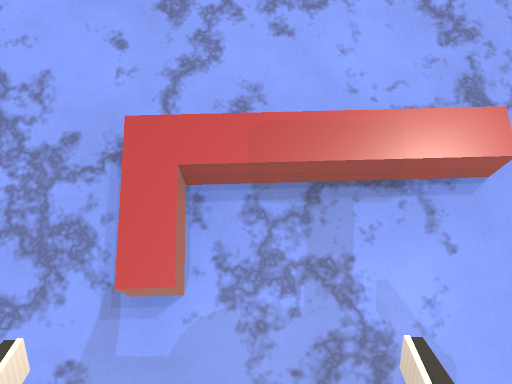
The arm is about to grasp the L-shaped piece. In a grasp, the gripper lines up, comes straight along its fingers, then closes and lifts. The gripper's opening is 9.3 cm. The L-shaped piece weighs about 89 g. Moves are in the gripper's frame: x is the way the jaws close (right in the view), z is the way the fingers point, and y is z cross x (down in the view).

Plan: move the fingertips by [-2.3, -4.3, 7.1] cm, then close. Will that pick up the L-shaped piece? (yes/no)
no
